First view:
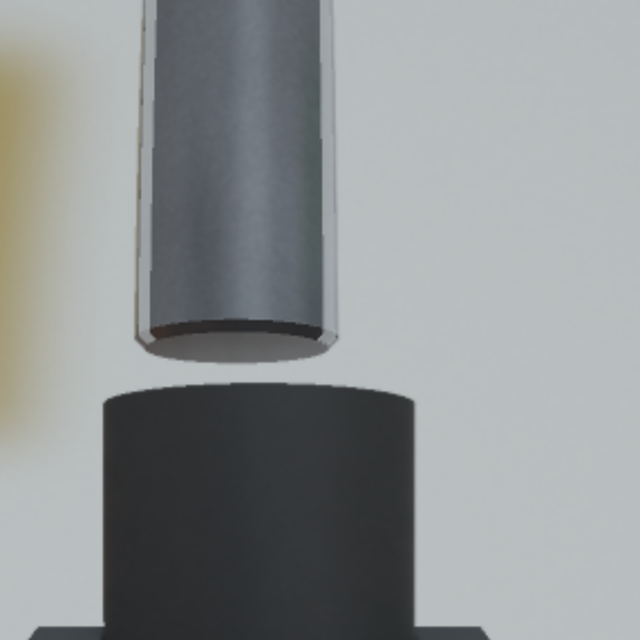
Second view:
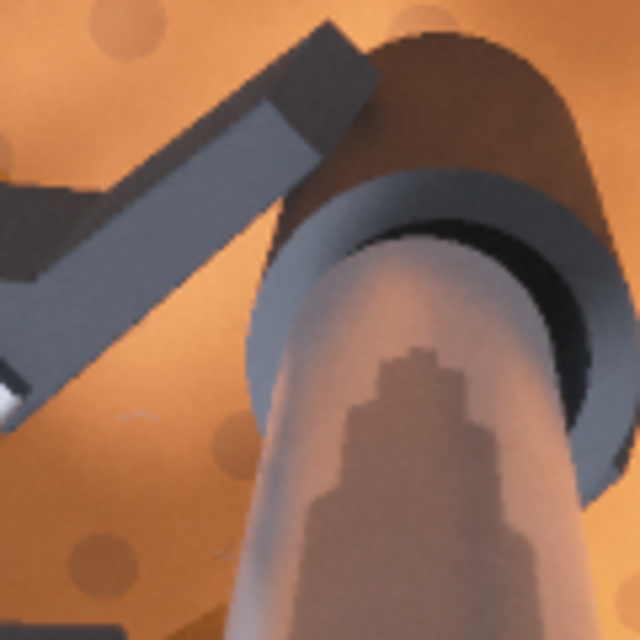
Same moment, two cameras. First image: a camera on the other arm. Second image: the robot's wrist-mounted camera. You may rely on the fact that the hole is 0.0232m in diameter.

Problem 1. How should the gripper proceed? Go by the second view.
Move the held tube 2.1 mm right and 1.2 mm down in the image. Then push it straight in.
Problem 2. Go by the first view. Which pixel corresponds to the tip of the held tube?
(236, 348)
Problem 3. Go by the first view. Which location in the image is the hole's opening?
(259, 404)
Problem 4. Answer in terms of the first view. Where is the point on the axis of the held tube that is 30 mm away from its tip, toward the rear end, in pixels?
(237, 77)
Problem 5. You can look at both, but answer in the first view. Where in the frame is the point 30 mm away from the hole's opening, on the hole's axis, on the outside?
(259, 127)
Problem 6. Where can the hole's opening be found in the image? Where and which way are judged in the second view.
(444, 362)
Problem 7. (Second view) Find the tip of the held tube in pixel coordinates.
(417, 366)
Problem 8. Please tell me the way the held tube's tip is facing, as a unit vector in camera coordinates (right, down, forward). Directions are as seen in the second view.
[0.01, -0.37, 0.93]
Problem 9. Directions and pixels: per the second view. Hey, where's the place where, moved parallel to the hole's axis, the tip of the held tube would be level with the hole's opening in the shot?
(417, 348)
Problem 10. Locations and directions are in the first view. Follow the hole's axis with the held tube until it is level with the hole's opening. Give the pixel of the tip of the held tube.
(236, 403)
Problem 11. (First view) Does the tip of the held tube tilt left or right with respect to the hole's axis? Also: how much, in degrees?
0°
